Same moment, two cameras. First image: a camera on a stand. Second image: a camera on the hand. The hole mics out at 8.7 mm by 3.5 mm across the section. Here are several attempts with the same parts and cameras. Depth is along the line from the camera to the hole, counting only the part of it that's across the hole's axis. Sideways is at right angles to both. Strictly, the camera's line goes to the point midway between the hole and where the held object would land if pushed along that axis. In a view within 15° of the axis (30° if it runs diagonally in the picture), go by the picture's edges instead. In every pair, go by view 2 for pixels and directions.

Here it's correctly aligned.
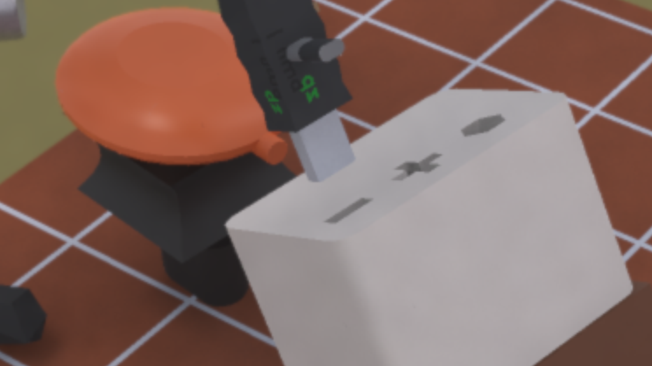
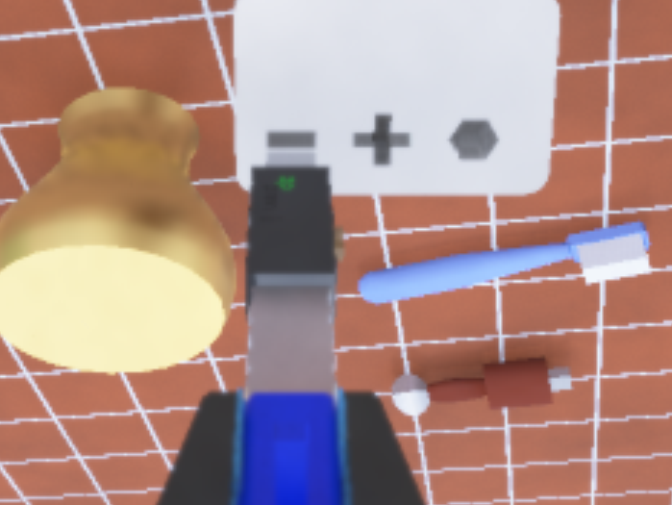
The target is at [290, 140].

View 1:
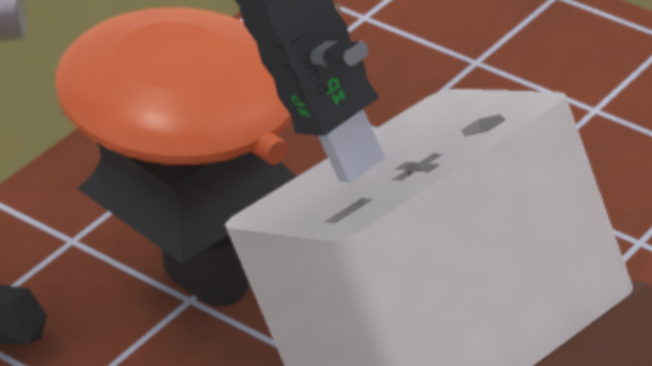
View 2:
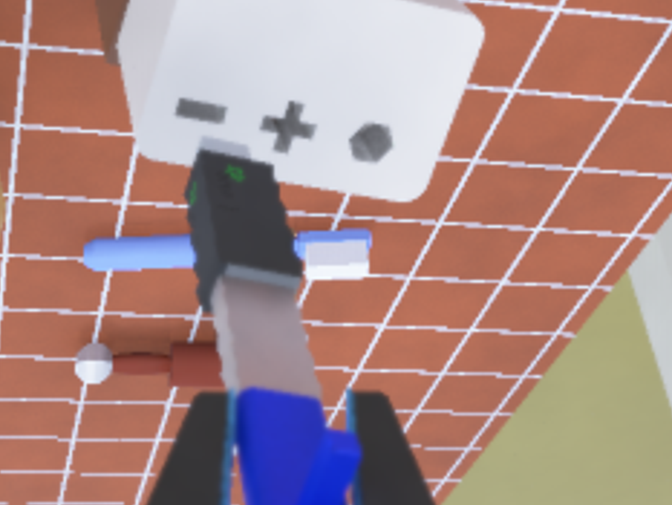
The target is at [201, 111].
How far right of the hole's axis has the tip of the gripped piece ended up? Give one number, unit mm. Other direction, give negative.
+1

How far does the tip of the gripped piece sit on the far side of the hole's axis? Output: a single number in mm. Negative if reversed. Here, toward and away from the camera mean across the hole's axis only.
+5

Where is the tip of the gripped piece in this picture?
[222, 147]

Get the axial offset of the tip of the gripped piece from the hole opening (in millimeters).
6

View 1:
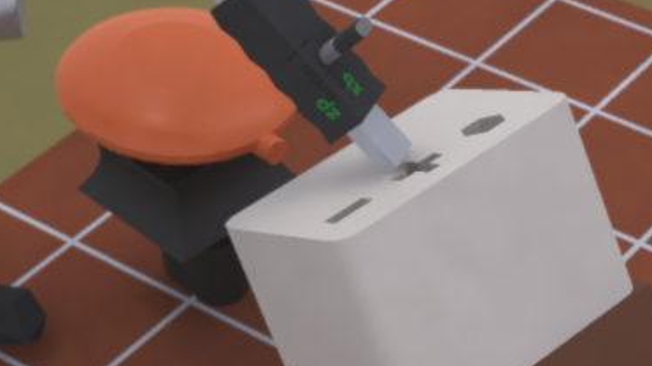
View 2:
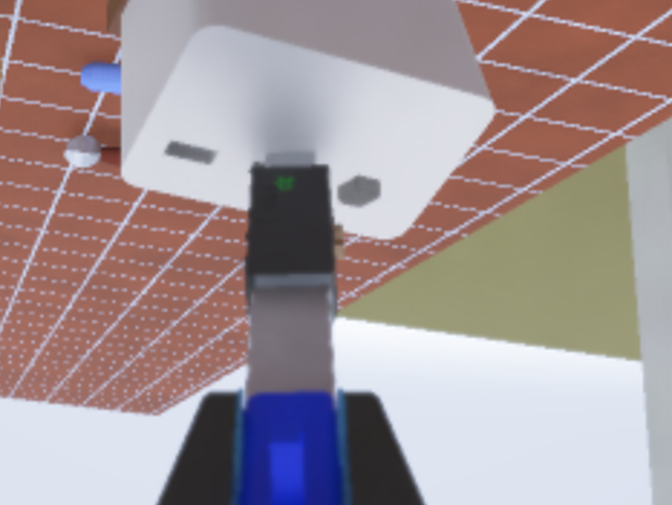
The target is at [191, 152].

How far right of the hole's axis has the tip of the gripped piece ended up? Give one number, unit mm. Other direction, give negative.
+17

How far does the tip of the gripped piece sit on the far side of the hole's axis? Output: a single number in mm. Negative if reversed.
+4

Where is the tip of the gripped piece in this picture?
[290, 159]

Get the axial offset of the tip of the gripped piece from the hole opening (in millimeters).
1

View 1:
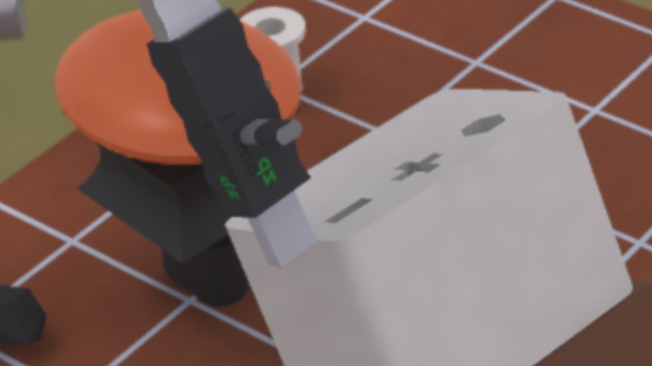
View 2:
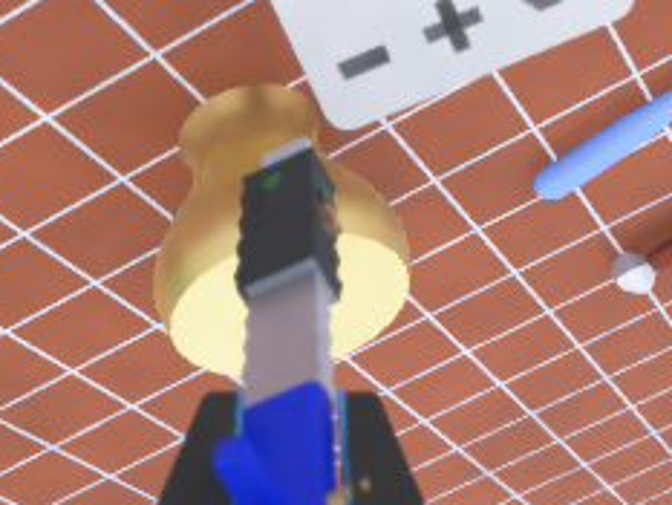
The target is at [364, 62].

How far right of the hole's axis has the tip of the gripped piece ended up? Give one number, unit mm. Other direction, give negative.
-15

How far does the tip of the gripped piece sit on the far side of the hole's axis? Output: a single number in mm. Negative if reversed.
+13

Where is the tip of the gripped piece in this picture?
[288, 151]

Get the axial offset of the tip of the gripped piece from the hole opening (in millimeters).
2

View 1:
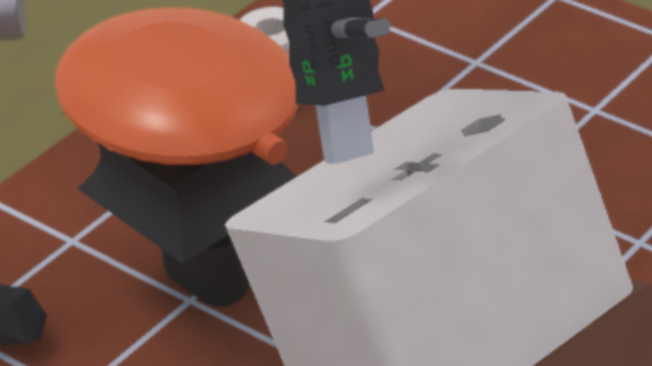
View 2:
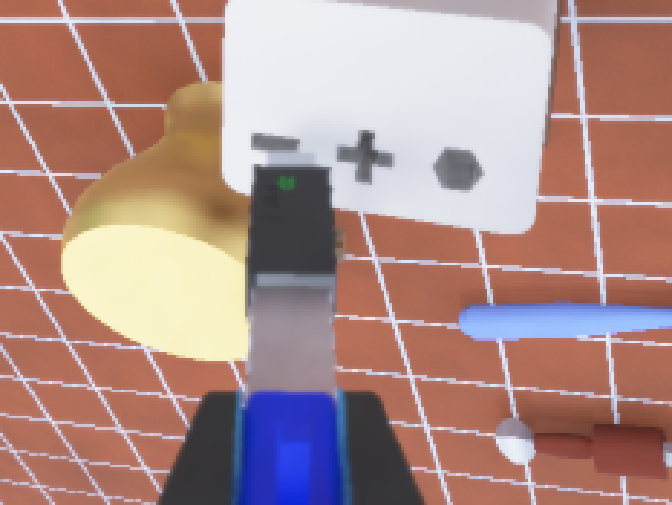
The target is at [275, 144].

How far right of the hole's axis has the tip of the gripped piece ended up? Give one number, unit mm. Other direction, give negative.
+4

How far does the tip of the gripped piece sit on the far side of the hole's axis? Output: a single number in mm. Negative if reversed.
-3

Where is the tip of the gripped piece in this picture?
[290, 159]

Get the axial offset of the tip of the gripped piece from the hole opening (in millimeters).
7

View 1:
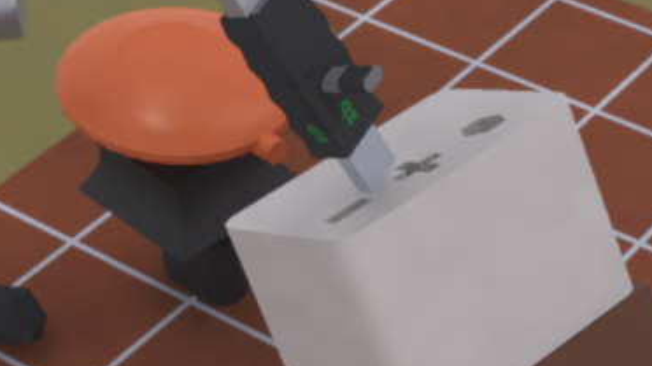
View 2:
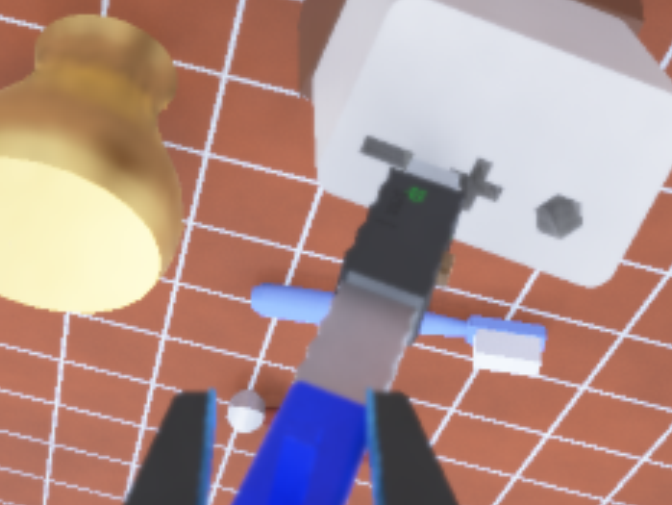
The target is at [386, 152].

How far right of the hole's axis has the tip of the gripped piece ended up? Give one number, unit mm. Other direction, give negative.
+7

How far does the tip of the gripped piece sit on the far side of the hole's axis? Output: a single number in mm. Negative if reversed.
+4

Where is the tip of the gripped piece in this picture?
[434, 173]

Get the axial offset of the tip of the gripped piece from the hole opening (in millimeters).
2
